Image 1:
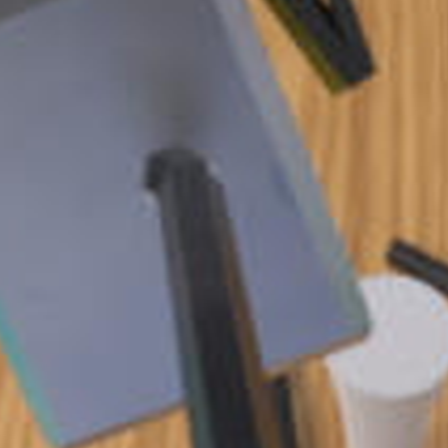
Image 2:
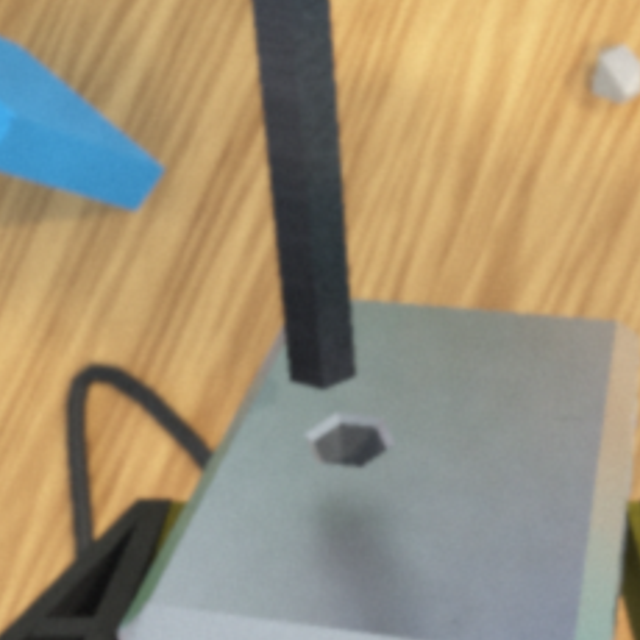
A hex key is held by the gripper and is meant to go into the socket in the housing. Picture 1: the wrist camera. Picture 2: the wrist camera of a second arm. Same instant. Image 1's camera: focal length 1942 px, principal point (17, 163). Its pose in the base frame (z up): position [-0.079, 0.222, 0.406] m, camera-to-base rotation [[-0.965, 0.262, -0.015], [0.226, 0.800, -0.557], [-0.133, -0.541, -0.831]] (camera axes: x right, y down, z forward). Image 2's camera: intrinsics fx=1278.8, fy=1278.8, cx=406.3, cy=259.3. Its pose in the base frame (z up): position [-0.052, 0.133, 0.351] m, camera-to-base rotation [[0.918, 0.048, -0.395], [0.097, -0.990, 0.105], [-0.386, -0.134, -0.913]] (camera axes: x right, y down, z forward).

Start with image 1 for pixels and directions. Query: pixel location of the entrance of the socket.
(177, 179)
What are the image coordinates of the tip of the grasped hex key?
(189, 190)
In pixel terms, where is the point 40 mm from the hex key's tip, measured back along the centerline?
(229, 411)
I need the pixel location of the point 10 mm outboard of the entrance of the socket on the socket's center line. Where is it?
(184, 222)
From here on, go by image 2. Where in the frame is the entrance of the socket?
(349, 439)
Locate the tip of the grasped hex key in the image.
(322, 371)
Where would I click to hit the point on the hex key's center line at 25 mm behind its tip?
(296, 62)
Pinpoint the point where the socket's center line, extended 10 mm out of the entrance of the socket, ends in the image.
(341, 334)
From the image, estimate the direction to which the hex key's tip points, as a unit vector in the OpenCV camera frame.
[0.04, 0.86, 0.50]
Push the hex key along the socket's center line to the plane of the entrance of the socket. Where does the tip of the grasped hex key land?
(329, 449)
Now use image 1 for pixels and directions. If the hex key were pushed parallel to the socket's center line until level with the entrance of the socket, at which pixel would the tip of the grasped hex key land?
(184, 159)
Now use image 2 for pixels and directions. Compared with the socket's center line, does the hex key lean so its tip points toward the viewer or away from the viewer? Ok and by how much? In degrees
0°
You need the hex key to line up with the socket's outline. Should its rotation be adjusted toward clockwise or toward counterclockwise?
It should be adjusted toward counterclockwise.
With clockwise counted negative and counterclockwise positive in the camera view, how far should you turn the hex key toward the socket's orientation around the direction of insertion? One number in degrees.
+14°
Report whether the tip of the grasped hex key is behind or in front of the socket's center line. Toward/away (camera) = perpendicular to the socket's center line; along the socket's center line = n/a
In front
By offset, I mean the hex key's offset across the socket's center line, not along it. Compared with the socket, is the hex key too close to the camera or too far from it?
Too close
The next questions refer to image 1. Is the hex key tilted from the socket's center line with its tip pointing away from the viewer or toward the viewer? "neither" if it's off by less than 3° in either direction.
neither
